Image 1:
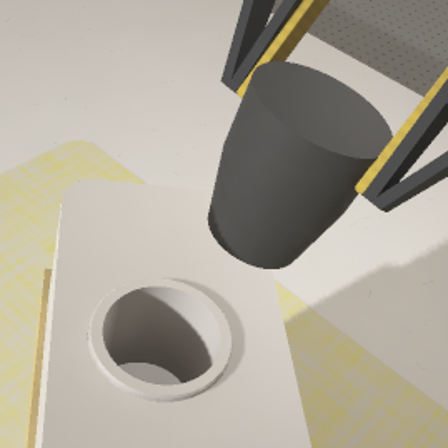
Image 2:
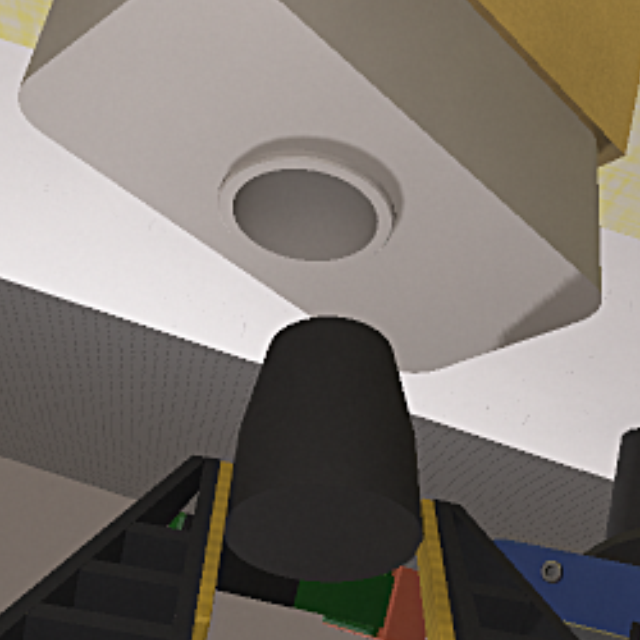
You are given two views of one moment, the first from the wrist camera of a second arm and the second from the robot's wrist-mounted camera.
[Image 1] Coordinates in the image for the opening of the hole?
x=163, y=332

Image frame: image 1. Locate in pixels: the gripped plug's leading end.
x=254, y=231

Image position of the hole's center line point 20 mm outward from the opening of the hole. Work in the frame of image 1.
x=183, y=269

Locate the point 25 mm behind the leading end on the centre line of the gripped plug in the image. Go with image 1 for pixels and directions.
x=313, y=126

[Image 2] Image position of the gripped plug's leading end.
x=330, y=356

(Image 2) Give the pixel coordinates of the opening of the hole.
x=305, y=217

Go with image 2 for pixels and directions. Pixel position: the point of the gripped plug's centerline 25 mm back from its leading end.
x=324, y=508

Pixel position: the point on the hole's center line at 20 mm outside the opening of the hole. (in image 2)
x=288, y=316

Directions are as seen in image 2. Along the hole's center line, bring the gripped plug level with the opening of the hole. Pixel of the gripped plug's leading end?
x=352, y=192

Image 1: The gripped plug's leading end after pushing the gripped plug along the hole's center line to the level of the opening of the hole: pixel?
x=214, y=333

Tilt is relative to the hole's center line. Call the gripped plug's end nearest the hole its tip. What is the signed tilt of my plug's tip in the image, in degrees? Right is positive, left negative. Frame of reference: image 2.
-4°

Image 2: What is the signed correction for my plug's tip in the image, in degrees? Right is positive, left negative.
4°

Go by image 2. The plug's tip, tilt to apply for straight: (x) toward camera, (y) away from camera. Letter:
x

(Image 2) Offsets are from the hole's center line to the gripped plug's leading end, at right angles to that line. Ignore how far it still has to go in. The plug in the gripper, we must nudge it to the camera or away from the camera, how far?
Away from the camera, 8.4 mm.

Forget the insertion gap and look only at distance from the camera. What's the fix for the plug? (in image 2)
Move it away from the camera.

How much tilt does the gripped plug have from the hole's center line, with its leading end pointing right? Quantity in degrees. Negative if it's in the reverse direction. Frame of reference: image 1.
-7

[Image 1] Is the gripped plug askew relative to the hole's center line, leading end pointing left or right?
Left

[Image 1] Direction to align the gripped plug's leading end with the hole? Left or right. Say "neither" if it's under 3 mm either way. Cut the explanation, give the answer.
Left

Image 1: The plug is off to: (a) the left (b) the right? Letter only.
b
